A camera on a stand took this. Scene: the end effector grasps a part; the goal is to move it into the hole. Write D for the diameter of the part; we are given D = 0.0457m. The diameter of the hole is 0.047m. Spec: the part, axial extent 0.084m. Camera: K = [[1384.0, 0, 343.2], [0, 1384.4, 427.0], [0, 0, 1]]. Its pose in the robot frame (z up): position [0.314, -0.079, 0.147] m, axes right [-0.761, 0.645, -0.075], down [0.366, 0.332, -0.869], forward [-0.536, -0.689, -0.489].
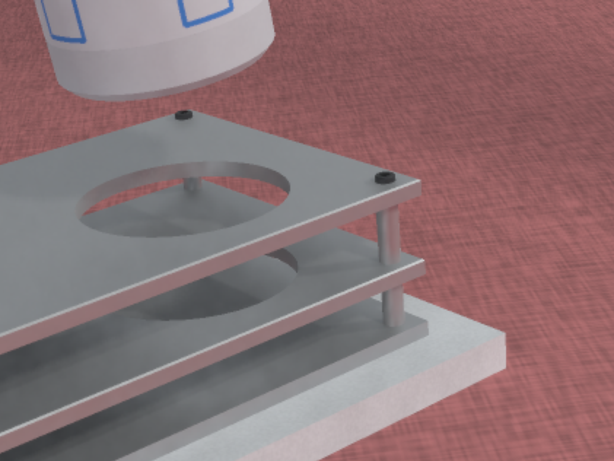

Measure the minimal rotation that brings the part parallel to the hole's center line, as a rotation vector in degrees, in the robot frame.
[-1, -6, 0]
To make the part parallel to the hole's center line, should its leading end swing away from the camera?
no
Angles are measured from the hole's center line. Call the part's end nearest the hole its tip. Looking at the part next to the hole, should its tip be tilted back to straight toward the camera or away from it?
Its tip should be tilted back toward the camera.
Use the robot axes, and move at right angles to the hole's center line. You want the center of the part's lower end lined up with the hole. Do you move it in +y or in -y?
-y
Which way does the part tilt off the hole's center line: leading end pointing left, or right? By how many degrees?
right, 5.6°
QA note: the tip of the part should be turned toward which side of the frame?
Left
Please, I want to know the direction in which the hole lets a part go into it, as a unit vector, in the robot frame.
[0.00, 0.00, -1.00]
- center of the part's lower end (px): [168, 63]
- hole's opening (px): [183, 196]
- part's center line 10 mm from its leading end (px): [156, 15]
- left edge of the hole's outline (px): [74, 209]
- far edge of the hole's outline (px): [178, 163]
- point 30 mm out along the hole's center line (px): [164, 59]
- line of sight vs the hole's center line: 70.8°
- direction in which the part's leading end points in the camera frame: [0.16, 0.83, 0.53]
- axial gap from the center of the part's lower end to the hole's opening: 29.4 mm
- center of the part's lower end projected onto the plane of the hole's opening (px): [186, 198]
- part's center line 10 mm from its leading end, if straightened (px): [161, 14]
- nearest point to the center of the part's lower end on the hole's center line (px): [164, 61]
